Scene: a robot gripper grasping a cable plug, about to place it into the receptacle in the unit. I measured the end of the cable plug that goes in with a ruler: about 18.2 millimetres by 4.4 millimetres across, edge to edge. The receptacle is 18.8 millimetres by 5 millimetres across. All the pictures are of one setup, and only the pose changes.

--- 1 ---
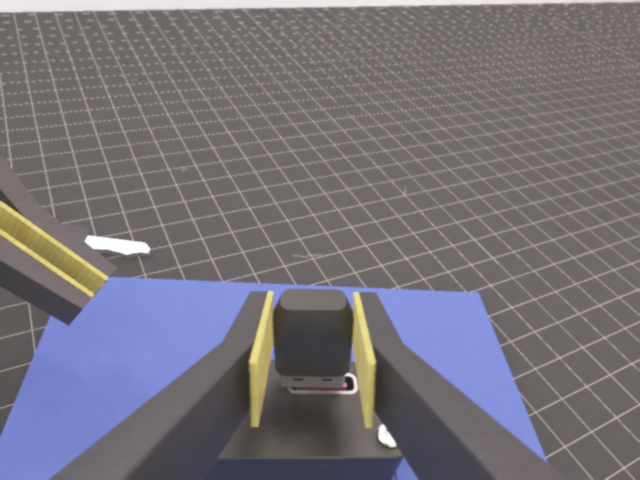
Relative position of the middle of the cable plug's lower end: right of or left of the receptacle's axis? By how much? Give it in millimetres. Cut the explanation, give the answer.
2.9 mm left
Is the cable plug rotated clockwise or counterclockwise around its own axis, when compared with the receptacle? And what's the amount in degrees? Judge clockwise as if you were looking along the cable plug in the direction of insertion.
4° clockwise
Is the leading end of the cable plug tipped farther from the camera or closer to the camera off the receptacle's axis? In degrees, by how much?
3° closer

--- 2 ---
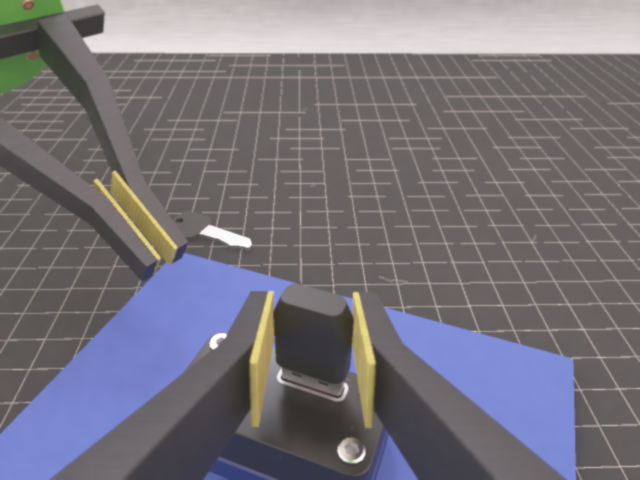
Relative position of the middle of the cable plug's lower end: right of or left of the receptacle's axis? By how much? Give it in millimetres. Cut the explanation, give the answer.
0.1 mm right
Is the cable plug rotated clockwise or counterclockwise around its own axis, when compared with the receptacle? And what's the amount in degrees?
0°
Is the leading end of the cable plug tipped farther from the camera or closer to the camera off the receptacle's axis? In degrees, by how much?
0°

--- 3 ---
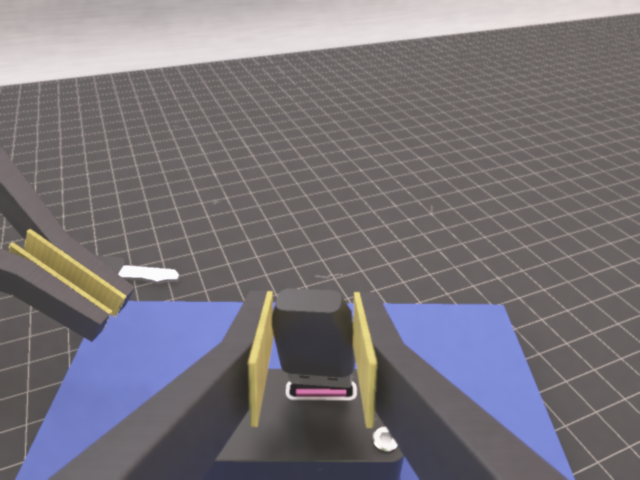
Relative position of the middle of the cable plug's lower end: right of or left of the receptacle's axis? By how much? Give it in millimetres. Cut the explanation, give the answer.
0.2 mm left
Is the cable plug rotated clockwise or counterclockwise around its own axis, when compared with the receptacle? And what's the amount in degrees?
9° clockwise
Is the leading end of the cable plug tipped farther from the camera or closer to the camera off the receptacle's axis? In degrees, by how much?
2° farther

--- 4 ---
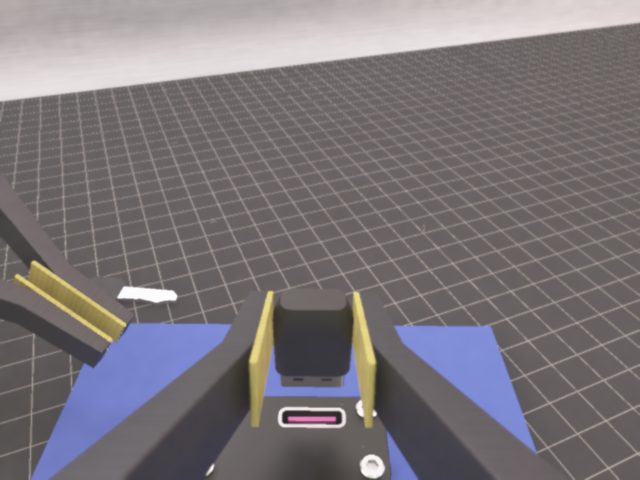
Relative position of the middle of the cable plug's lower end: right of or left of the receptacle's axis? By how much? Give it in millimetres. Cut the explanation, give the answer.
0.0 mm
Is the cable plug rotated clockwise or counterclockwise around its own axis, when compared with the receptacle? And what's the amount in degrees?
0°
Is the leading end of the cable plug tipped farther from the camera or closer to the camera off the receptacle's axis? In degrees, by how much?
0°

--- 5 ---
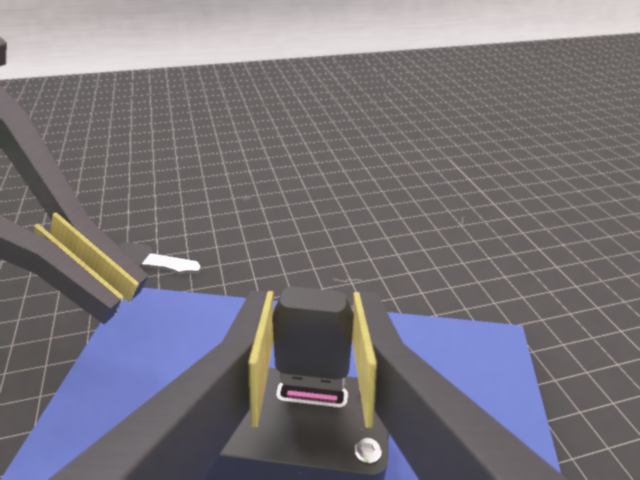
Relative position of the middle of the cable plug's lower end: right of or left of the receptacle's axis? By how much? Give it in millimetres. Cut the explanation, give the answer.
0.1 mm right
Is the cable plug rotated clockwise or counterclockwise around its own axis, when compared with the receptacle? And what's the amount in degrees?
0°
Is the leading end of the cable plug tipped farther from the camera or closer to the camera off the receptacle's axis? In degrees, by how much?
0°
